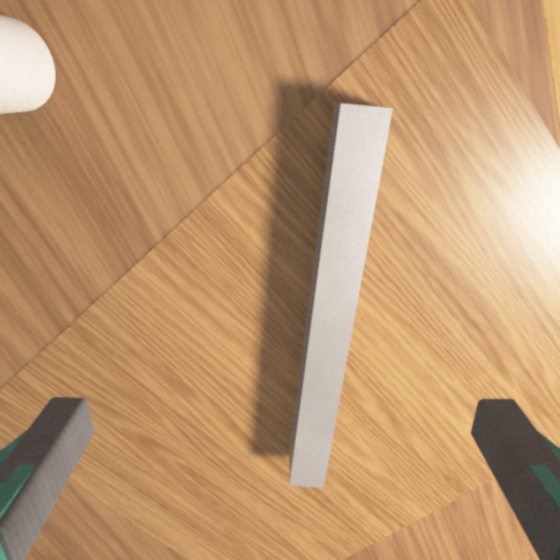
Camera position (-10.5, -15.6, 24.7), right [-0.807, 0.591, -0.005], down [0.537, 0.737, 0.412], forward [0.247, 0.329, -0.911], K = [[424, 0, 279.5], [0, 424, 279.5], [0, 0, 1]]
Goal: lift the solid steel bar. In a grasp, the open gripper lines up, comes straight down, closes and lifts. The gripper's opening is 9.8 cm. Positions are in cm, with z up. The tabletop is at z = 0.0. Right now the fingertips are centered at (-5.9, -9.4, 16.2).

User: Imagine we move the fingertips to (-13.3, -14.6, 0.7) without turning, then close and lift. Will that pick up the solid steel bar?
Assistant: No

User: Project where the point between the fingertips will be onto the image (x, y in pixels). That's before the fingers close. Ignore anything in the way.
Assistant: (339, 70)

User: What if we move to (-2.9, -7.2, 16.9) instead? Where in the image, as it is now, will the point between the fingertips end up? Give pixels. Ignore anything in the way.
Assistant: (241, 536)

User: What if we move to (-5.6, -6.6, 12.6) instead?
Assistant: (322, 399)

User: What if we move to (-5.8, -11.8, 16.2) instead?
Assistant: (216, 356)

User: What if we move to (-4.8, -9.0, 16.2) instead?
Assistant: (258, 445)

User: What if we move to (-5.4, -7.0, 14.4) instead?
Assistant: (312, 434)

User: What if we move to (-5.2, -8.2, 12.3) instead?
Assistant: (286, 371)
